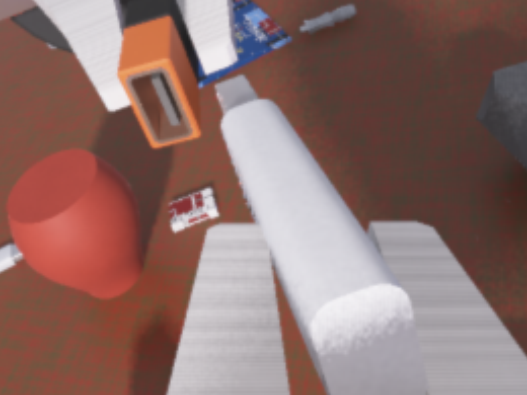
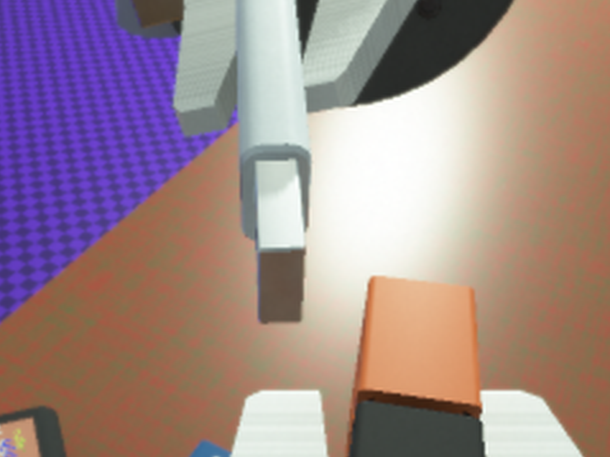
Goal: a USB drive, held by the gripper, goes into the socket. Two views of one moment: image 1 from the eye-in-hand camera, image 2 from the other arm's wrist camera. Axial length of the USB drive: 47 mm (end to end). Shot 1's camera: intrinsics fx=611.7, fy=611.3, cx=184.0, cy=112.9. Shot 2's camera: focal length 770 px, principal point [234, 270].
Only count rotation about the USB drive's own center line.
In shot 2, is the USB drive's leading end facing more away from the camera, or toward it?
Toward
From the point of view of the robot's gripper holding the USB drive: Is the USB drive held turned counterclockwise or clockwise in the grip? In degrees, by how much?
18° counterclockwise
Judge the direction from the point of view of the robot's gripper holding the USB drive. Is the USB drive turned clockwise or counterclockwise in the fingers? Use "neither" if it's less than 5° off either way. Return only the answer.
Counterclockwise
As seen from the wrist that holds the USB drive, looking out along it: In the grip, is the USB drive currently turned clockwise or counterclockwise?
Counterclockwise
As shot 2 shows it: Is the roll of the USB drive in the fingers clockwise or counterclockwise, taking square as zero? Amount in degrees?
18° clockwise
